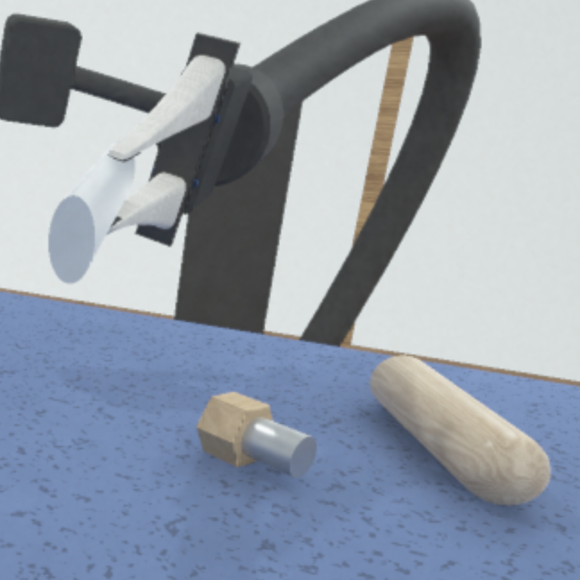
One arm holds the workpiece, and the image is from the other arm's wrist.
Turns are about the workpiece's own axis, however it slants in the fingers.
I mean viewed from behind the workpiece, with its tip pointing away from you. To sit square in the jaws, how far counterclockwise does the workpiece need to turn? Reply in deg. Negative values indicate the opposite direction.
11
